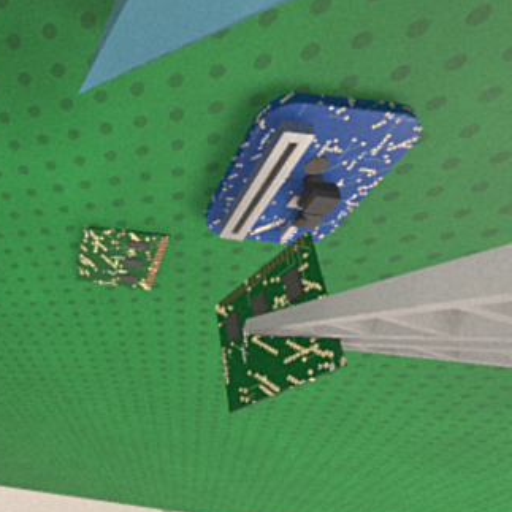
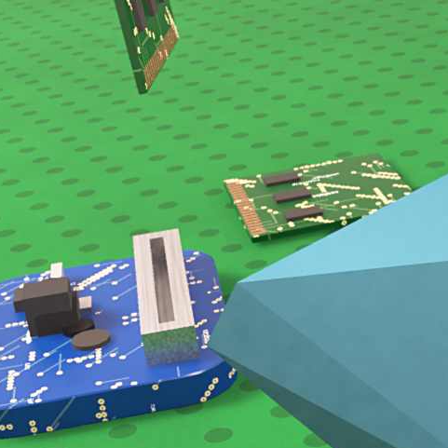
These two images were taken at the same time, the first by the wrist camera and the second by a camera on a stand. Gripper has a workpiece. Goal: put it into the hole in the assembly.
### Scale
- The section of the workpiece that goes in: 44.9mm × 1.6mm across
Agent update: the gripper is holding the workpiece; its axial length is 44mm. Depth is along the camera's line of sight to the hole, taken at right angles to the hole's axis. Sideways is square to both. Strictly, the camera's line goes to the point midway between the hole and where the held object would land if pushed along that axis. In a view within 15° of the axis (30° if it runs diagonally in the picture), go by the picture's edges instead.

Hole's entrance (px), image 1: x=260, y=193
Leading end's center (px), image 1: x=256, y=273
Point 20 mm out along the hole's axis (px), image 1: x=265, y=229
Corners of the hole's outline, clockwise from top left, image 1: x=289, y=142, x=298, y=143, x=237, y=234, x=230, y=233
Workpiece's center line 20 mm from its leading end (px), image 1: x=266, y=324
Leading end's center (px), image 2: x=160, y=65
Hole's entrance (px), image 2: x=161, y=276
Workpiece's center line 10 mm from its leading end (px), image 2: x=147, y=14
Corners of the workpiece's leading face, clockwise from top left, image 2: x=171, y=41, x=178, y=39, x=148, y=92, x=139, y=94
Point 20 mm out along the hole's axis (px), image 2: x=144, y=187
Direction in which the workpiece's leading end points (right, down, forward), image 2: [0.20, 0.91, 0.36]
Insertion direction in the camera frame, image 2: [0.11, 0.91, 0.39]
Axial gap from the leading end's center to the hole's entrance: 45 mm
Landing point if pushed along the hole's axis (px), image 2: x=197, y=277
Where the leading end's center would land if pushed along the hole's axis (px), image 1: x=246, y=183

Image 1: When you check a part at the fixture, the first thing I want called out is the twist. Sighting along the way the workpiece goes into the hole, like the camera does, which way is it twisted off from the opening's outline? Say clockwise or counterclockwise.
clockwise

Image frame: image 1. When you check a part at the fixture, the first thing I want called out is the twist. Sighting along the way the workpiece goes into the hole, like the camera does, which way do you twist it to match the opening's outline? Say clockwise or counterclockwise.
counterclockwise

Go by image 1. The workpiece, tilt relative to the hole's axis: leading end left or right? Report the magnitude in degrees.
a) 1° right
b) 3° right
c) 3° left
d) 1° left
c

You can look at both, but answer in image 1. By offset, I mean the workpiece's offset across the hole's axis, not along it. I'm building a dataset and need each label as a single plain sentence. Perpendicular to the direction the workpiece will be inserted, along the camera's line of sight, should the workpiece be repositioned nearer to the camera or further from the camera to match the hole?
It should be repositioned further from the camera.

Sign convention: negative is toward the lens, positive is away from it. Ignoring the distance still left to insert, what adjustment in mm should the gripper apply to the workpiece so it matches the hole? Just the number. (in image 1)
7

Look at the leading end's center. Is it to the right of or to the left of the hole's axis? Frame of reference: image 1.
Left

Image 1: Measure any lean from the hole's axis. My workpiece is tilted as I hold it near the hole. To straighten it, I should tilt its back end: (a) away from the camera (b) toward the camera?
b
